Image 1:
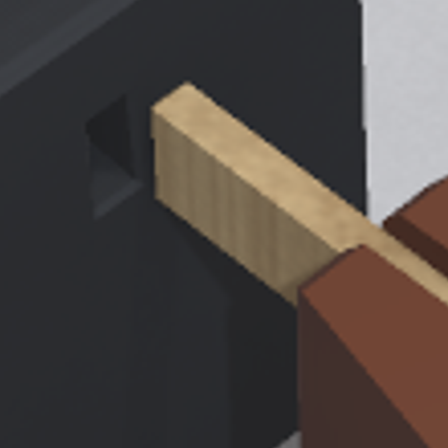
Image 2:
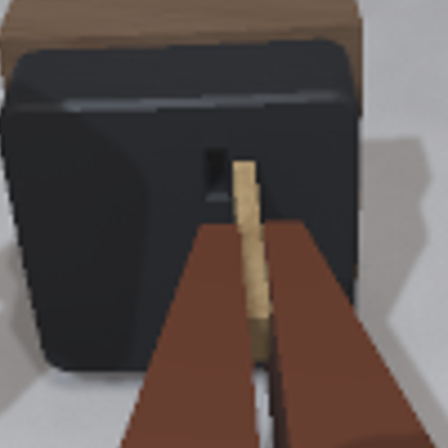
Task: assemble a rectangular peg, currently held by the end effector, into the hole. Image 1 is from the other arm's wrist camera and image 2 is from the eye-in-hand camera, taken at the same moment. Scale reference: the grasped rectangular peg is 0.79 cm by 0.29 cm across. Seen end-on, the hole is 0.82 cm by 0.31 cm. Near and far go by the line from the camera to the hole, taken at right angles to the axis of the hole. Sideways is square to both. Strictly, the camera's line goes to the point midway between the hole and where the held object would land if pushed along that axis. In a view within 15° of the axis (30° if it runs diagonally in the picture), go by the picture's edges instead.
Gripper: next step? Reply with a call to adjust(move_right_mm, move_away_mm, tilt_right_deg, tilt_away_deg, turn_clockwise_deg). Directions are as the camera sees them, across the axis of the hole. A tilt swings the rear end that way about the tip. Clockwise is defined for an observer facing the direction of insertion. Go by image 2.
adjust(-3.8, -1.3, -2, 1, -3)
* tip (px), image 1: (167, 137)
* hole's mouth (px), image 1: (115, 154)
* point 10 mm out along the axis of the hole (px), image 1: (230, 253)
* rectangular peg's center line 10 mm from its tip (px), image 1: (287, 229)
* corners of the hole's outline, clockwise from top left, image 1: (89, 124), (130, 95), (139, 183), (100, 212)
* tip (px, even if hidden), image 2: (243, 182)
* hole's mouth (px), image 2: (216, 174)
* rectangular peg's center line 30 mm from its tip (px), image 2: (257, 329)
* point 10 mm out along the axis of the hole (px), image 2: (216, 218)
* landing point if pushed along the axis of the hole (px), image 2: (243, 181)
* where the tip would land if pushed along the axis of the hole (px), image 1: (164, 134)
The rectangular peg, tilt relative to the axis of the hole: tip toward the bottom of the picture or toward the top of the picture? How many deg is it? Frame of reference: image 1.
down, 2°
